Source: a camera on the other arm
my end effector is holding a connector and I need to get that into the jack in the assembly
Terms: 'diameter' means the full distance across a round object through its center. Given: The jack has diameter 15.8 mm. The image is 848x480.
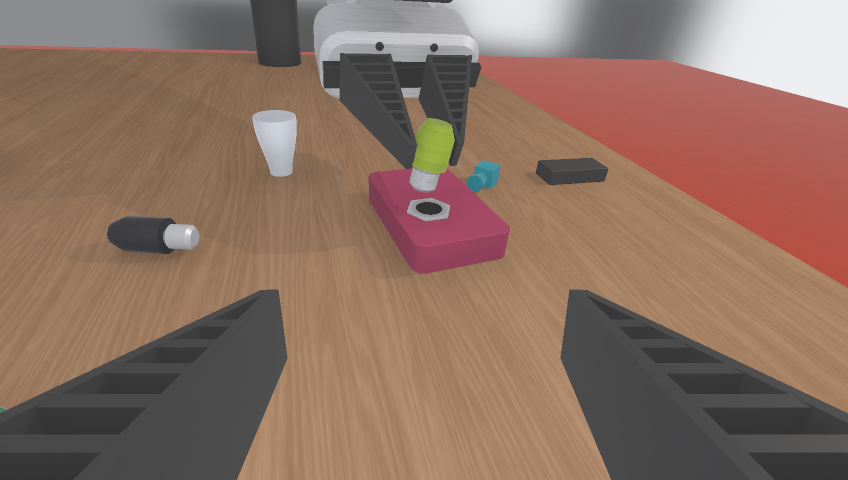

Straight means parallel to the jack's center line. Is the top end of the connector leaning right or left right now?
Right
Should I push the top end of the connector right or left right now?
Left
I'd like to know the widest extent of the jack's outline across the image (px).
27 px
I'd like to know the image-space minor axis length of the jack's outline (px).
13 px
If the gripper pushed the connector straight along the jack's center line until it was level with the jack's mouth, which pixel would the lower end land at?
[420, 207]
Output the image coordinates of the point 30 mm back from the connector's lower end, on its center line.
[435, 137]
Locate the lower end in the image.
[421, 188]
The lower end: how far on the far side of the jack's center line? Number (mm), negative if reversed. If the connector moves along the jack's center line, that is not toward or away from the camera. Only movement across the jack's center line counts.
+0.3
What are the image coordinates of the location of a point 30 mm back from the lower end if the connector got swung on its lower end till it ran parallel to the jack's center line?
[425, 137]
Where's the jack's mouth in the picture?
[428, 208]
